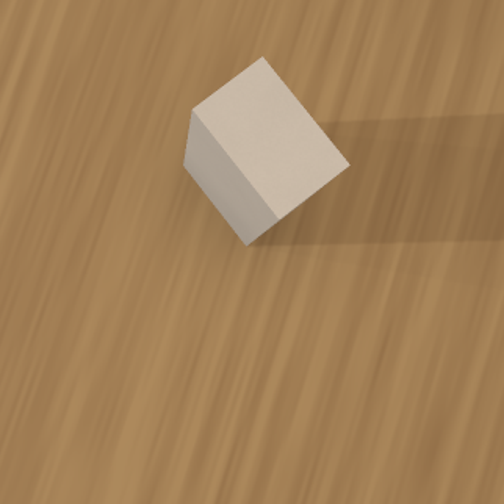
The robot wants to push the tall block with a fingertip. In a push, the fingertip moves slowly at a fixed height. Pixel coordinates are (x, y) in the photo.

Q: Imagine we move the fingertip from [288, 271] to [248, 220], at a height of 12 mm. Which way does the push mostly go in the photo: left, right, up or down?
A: up

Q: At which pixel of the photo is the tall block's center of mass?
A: [253, 165]

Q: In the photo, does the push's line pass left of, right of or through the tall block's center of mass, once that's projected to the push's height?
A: Left of it

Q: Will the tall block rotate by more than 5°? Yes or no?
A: Yes
